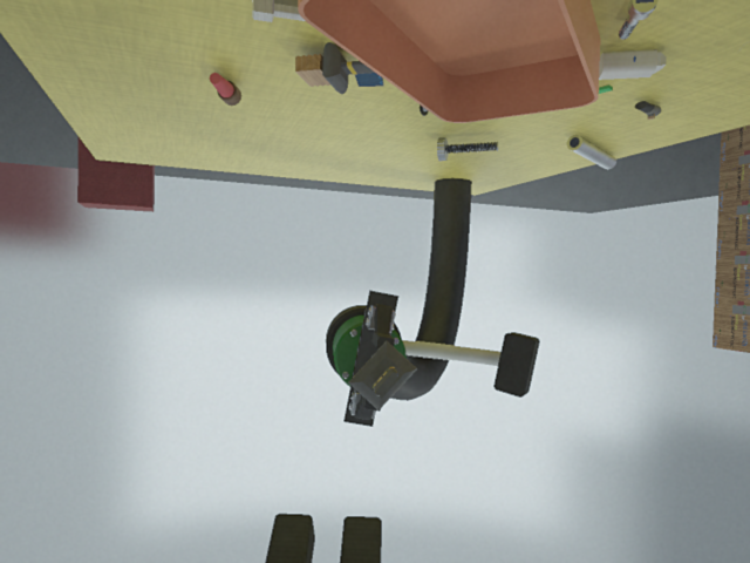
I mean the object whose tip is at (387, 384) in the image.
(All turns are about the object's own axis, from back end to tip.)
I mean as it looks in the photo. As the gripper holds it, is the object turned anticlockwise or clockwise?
Clockwise
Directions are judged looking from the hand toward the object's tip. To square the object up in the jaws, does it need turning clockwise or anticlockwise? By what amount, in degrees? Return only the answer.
31.6° clockwise
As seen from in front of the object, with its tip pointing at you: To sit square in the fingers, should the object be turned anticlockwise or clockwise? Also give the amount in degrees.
31.6° anticlockwise
